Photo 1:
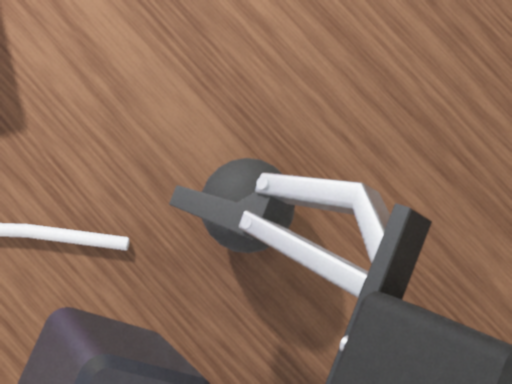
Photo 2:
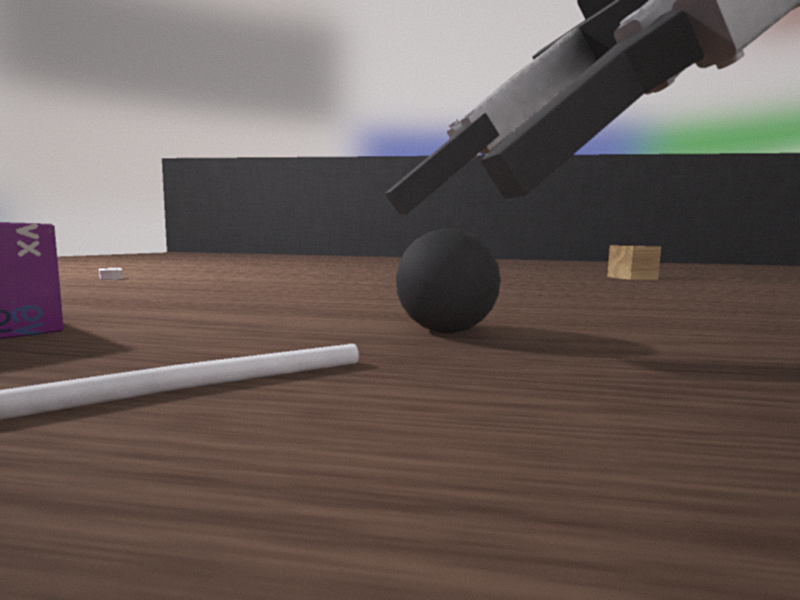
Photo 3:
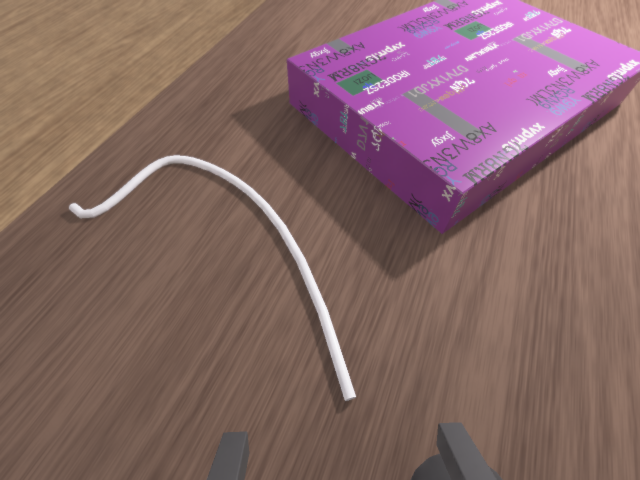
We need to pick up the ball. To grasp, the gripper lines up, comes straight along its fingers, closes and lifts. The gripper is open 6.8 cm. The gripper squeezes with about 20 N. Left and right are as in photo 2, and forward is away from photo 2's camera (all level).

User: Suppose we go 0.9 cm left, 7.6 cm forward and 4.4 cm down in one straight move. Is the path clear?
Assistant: No
